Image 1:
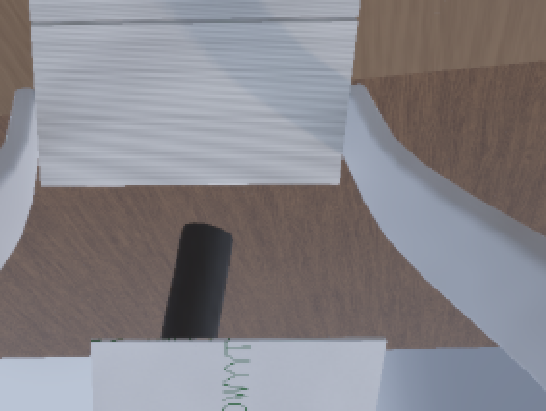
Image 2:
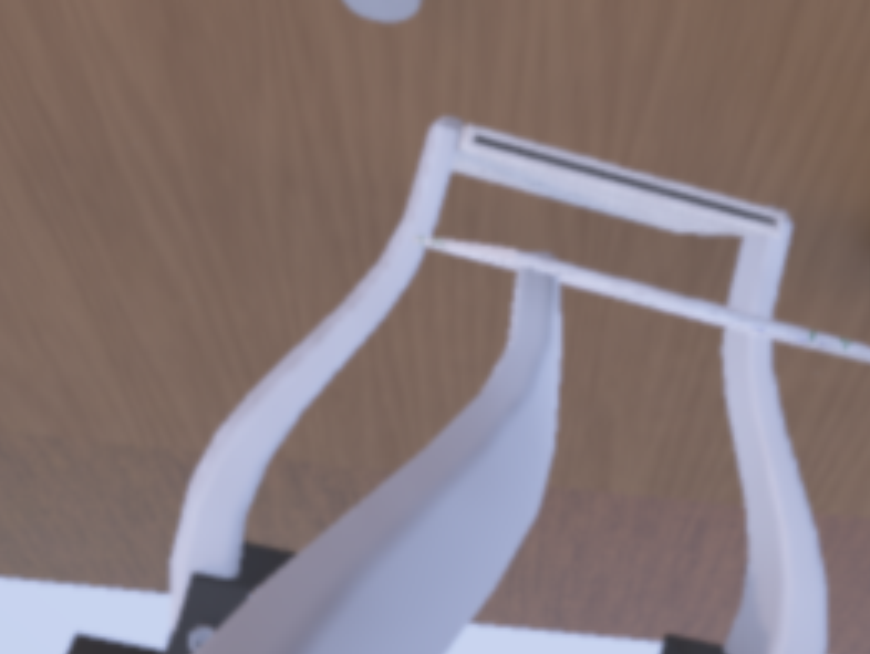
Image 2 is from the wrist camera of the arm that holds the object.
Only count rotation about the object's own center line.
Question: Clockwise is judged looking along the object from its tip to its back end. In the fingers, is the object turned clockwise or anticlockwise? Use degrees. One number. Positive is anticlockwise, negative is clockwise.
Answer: 16
